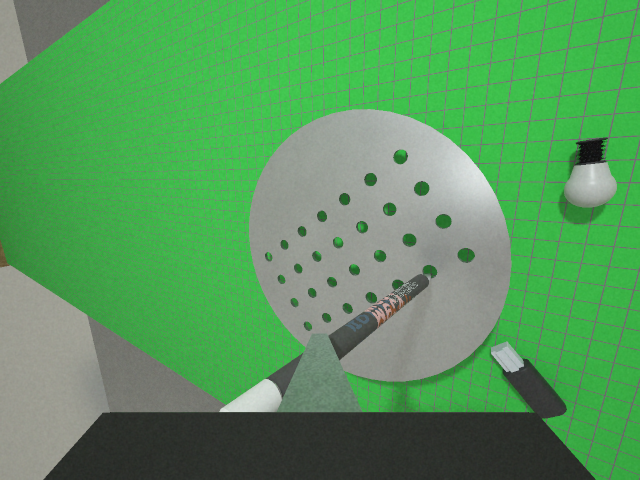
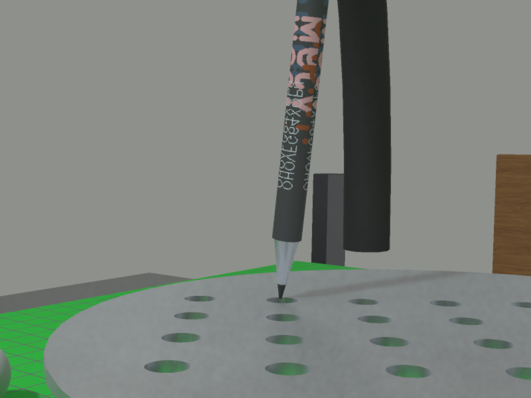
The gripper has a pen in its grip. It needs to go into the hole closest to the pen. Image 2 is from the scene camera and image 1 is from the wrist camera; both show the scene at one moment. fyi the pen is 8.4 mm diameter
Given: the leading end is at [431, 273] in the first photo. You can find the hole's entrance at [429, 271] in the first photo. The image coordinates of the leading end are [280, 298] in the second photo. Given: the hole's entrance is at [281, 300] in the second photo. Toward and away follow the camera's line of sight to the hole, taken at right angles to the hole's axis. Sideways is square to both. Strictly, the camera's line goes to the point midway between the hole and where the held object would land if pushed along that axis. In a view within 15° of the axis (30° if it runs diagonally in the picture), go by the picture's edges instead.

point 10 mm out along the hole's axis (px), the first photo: [426, 277]
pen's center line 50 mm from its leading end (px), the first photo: [398, 298]
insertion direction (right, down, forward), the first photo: [0.53, -0.20, 0.83]
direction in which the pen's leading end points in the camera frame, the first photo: [0.64, -0.13, 0.76]
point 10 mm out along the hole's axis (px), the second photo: [282, 265]
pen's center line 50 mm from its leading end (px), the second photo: [299, 124]
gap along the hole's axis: 0.2 mm
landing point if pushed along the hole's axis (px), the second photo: [280, 299]
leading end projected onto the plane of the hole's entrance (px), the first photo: [431, 273]
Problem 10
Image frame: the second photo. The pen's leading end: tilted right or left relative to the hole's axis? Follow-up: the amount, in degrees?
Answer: left, 5°
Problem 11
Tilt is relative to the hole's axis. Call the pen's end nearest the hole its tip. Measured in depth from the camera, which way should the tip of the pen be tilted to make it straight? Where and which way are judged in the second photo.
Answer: Toward the camera
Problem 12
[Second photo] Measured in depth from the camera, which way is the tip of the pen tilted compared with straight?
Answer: Away from the camera
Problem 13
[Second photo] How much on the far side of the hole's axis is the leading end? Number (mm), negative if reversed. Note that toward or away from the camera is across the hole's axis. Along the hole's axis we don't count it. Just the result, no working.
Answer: 1.6
